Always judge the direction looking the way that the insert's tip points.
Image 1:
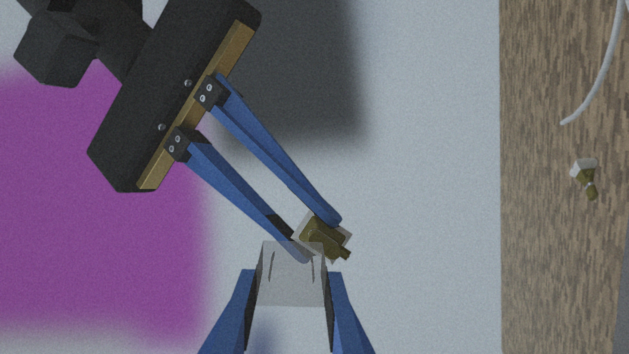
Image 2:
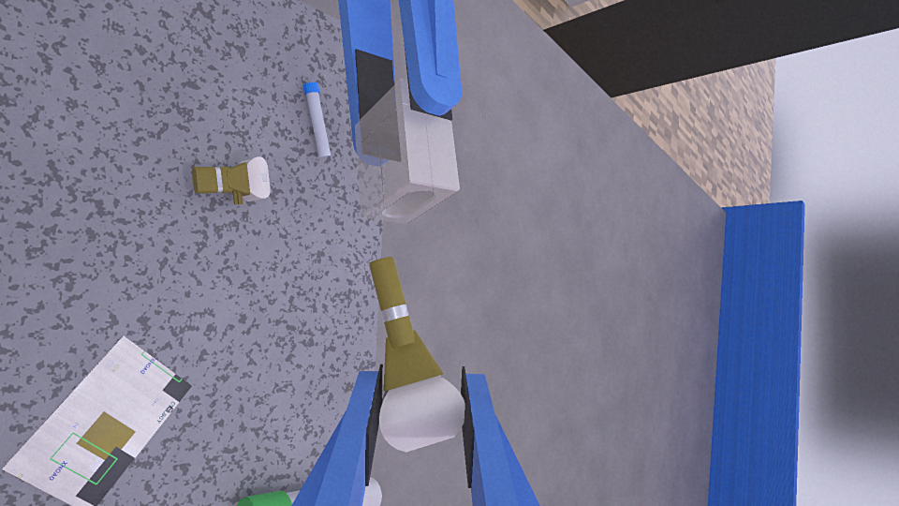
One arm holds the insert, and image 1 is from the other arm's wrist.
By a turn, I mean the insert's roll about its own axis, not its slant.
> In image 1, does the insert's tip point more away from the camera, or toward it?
Toward
